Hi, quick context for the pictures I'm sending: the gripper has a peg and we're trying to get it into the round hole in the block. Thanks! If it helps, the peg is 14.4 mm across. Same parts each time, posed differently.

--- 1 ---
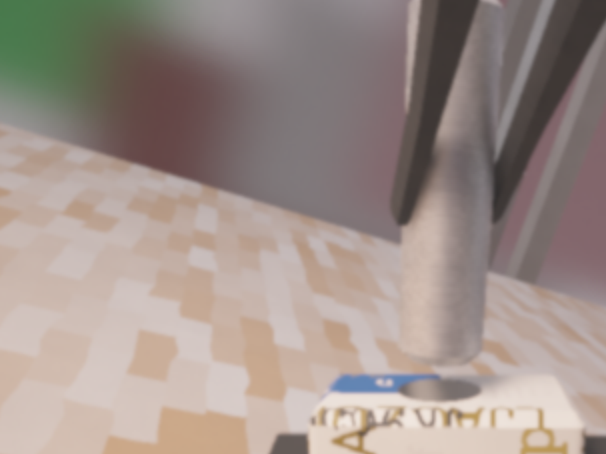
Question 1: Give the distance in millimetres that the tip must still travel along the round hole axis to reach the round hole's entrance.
6.1 mm

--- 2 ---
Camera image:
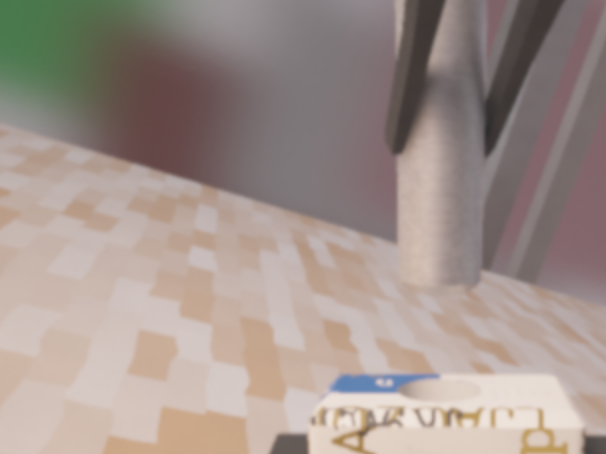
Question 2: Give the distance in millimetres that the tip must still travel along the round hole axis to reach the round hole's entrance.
16.8 mm

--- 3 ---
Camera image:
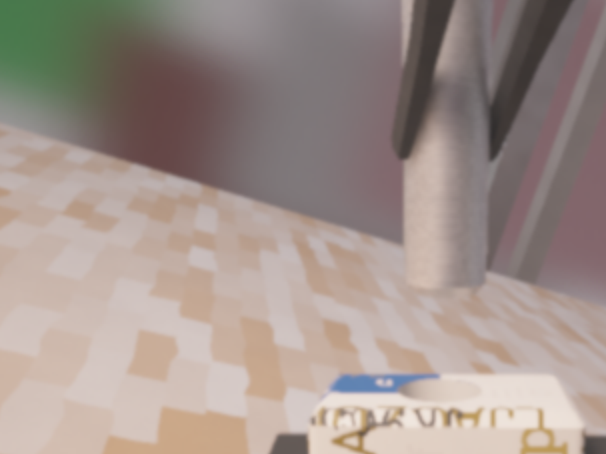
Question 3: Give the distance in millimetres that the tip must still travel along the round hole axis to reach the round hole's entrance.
16.1 mm

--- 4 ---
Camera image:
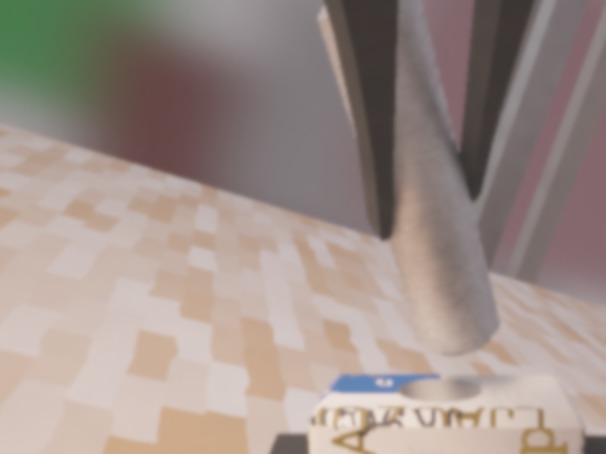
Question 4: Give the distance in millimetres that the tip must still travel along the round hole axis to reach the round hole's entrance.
8.3 mm

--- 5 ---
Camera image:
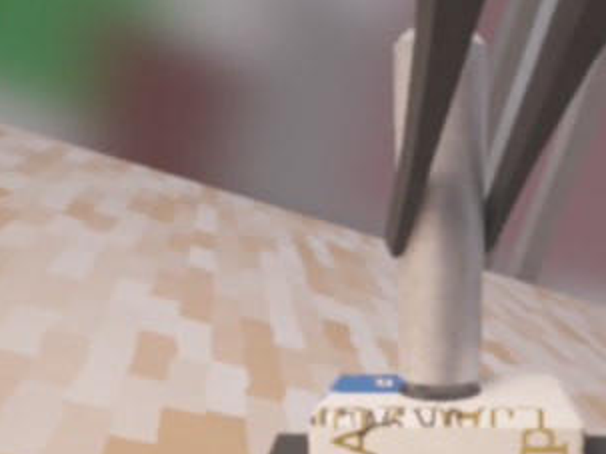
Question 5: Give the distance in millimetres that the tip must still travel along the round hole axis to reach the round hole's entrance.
1.0 mm

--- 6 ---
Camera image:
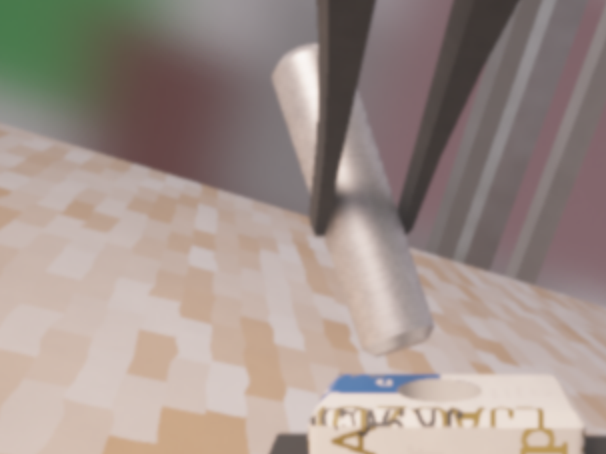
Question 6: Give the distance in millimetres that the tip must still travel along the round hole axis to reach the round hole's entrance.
5.2 mm
